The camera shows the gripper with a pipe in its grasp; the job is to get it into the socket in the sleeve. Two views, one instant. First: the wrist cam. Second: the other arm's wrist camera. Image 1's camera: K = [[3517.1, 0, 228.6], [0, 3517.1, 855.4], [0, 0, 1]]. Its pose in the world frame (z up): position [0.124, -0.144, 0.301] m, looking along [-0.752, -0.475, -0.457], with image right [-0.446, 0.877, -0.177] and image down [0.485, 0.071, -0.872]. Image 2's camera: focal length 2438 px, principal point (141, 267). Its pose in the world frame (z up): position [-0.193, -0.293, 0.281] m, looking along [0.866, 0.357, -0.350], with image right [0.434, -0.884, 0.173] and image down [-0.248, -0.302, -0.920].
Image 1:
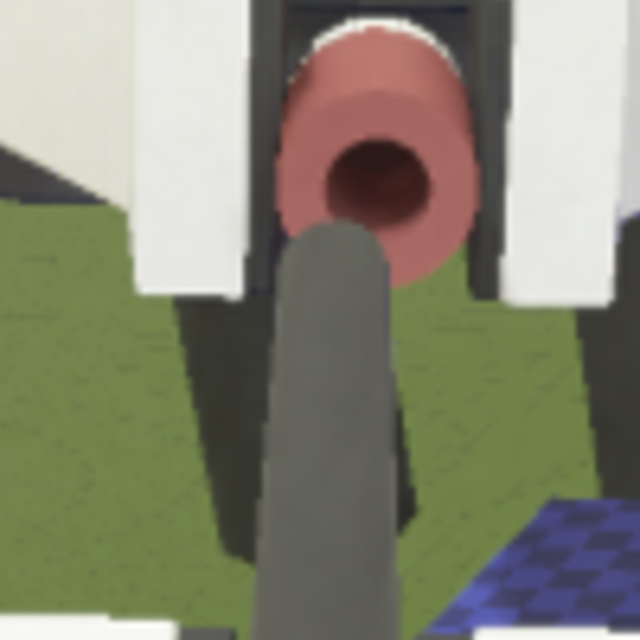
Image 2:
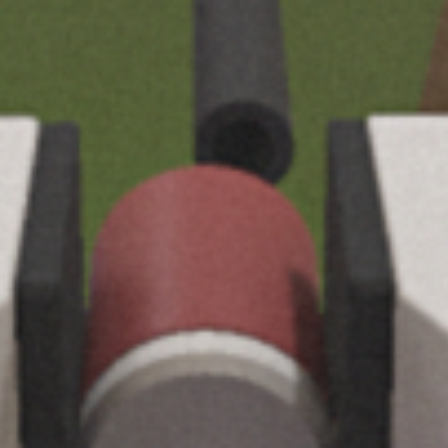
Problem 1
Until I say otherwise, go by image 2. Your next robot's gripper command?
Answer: Move the pipe 3 mm left. Then slide it straight in.
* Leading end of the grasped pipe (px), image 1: (334, 274)
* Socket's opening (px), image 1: (377, 190)
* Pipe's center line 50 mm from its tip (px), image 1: (327, 557)
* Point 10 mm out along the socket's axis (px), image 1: (378, 229)
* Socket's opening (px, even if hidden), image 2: (203, 272)
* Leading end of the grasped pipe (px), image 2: (243, 149)
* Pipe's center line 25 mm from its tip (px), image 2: (237, 23)
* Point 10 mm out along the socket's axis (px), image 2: (203, 203)
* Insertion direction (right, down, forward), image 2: [-0.02, 0.41, -0.91]
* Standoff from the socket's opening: 20 mm
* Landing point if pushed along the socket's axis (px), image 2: (249, 276)
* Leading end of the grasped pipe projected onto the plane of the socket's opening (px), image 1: (336, 193)
